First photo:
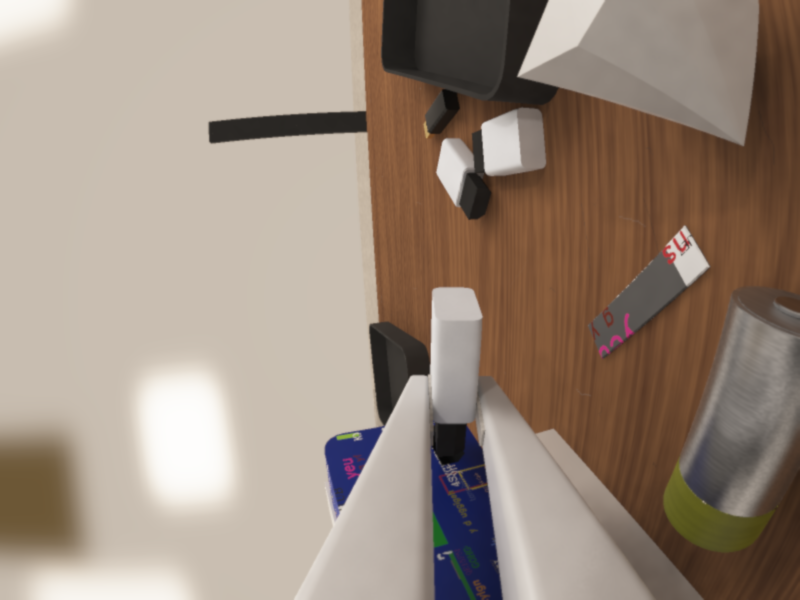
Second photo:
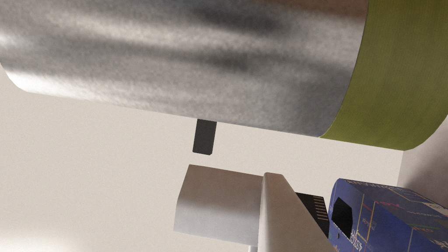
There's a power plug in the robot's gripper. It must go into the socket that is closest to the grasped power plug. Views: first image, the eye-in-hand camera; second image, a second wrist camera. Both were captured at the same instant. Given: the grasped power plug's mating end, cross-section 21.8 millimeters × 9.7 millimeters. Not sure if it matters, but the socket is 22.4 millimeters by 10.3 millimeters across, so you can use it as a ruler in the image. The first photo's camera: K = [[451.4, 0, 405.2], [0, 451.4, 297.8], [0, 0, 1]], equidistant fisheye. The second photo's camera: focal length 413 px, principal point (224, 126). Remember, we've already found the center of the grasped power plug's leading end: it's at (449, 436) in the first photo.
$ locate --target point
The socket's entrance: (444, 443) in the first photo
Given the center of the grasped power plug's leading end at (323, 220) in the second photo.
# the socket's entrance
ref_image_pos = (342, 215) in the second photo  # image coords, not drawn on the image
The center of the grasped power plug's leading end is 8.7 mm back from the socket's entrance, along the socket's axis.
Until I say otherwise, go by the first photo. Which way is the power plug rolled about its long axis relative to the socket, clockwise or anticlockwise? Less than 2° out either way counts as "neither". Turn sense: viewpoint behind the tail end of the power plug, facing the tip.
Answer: clockwise
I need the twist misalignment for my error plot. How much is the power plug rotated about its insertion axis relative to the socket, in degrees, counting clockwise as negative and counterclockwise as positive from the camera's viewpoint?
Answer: -19°
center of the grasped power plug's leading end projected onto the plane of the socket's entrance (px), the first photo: (447, 454)
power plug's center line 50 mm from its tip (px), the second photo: (184, 196)
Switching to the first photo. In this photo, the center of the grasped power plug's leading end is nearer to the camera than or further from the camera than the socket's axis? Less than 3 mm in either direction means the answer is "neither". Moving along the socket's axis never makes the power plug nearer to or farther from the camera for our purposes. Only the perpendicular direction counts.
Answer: nearer
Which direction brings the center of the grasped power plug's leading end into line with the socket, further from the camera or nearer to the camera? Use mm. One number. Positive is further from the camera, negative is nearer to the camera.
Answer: 6
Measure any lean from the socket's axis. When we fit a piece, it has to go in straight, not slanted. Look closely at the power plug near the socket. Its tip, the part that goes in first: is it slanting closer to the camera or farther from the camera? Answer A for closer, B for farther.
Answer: A
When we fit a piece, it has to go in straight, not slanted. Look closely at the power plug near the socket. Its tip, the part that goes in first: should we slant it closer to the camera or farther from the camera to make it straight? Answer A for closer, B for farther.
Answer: B
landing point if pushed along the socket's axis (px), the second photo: (347, 223)
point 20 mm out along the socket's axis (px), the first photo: (447, 401)
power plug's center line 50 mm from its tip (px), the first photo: (455, 305)
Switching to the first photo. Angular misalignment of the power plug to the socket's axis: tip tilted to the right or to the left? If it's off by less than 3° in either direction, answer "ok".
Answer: ok
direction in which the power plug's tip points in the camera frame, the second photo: [0.99, 0.17, -0.02]
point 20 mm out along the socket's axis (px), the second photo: (289, 207)
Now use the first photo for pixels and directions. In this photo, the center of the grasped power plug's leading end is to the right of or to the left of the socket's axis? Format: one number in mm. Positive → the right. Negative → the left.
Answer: 2
